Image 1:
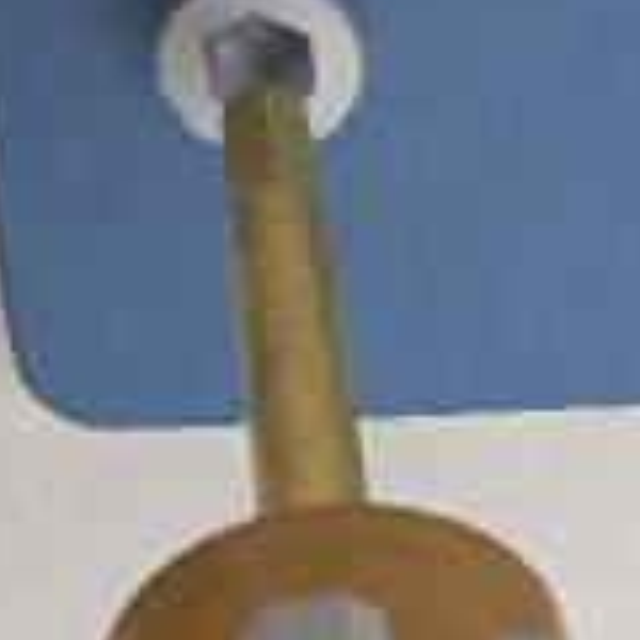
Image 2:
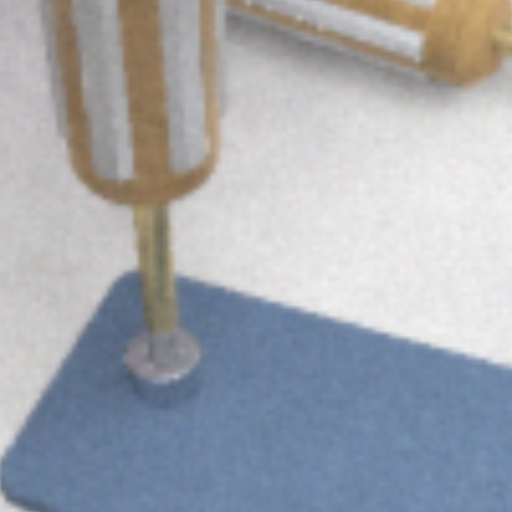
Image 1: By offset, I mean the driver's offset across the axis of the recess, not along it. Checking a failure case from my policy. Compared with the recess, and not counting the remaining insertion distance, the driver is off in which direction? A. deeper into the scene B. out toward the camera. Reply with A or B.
B
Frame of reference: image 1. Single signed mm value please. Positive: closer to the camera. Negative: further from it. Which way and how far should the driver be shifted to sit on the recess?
-0.7
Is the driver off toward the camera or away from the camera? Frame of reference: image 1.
toward the camera
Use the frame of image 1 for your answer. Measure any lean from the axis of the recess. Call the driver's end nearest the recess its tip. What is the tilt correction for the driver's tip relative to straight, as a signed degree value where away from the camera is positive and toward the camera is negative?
+4°
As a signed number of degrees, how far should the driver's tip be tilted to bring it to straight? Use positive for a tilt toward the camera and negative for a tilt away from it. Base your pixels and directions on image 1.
-4°
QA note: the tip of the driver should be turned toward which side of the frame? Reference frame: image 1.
Right
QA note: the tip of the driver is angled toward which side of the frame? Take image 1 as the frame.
Left
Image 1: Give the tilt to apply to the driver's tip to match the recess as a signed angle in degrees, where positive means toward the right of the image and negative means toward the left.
+8°
